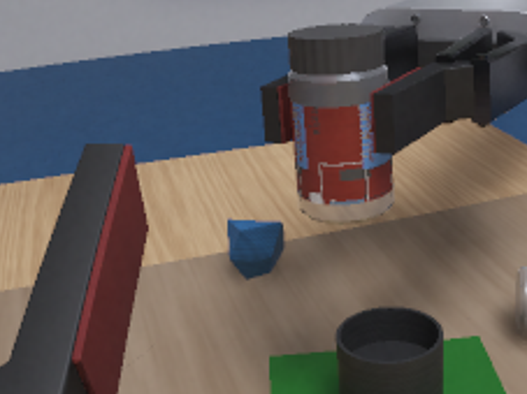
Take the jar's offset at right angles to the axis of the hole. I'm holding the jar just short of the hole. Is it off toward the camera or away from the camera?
It's off away from the camera.
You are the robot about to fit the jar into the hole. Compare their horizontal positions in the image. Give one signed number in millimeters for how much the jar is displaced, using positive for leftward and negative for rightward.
+14 mm
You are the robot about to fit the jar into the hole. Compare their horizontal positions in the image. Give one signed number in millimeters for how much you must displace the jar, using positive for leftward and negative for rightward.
-14 mm
